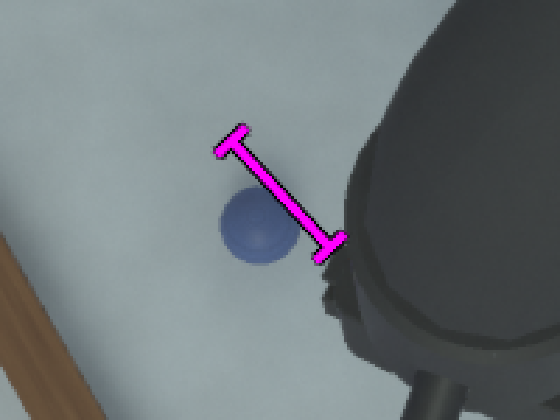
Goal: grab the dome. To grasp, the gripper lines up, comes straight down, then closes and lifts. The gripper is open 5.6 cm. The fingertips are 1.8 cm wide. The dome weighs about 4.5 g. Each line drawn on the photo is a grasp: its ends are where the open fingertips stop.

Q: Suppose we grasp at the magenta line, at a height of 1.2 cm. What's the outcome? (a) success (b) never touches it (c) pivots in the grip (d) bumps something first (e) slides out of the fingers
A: e
